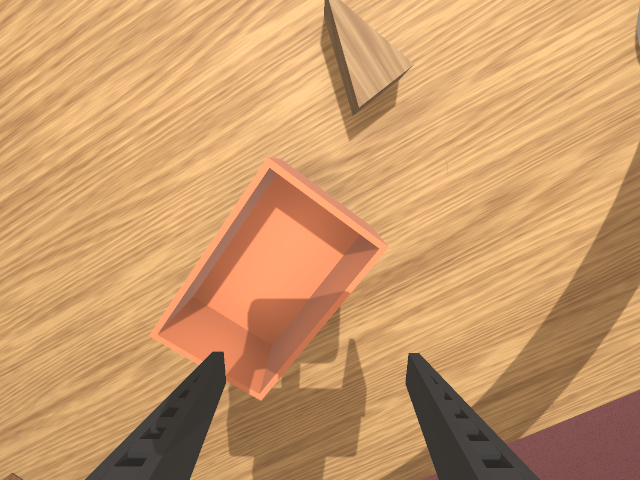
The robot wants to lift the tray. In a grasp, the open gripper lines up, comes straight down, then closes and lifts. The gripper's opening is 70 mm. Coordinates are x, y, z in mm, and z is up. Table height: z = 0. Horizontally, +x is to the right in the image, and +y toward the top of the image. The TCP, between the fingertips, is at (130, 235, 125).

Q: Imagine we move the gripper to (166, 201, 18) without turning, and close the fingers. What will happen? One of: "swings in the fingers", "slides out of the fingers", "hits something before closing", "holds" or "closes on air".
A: hits something before closing

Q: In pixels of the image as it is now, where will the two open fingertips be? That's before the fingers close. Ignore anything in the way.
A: (318, 308) and (408, 309)

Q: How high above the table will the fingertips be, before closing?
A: 18 mm
